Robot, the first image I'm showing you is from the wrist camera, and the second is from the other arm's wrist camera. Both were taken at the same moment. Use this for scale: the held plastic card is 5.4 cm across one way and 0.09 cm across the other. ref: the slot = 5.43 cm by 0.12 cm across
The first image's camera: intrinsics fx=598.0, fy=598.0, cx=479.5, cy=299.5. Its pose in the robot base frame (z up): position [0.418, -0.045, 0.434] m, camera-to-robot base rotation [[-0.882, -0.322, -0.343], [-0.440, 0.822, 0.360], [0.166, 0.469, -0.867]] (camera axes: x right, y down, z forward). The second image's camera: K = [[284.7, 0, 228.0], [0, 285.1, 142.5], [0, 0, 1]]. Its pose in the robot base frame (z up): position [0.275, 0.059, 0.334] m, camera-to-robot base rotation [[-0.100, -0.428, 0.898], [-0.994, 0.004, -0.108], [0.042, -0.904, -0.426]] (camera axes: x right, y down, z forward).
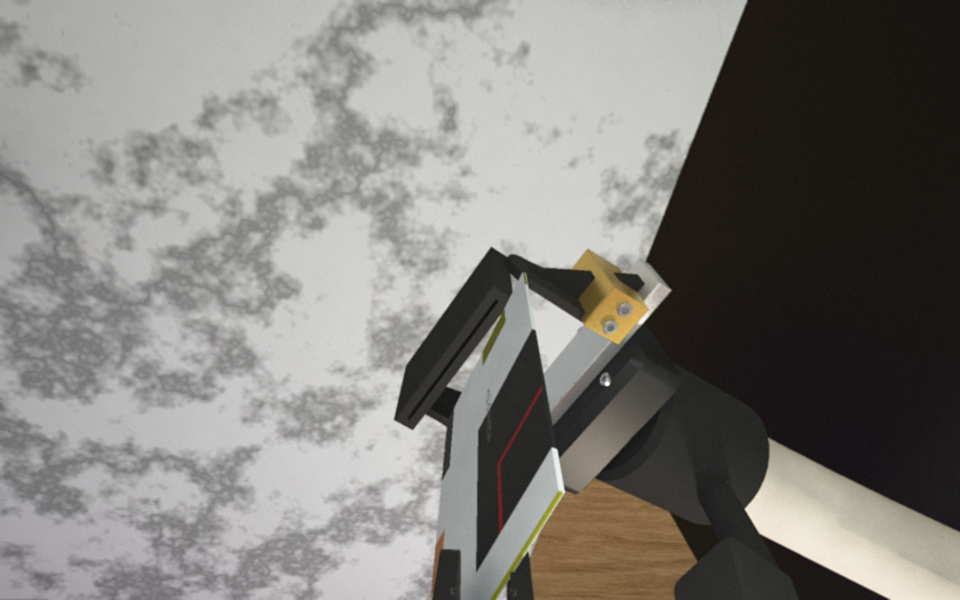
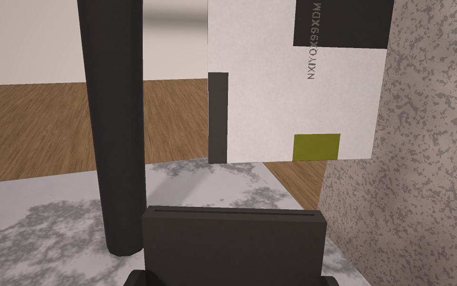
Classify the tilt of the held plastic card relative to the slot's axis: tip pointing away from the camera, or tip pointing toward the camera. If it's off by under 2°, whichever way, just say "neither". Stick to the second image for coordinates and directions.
neither
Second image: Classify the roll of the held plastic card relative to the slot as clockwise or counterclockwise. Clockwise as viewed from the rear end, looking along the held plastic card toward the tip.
Counterclockwise
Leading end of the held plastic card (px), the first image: (484,351)
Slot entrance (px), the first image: (450,362)
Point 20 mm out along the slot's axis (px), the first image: (447,396)
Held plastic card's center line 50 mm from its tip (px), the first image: (484,464)
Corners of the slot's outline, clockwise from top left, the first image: (493,301), (496,303), (411,418), (408,416)
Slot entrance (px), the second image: (233,212)
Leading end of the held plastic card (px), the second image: (292,161)
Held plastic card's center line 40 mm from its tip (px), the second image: (302,27)
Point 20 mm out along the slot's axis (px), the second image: (235,156)
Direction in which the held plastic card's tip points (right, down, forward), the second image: [-0.02, 0.97, 0.25]
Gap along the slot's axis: 19.2 mm
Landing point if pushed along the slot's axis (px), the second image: (288,215)
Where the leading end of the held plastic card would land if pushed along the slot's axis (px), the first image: (483,322)
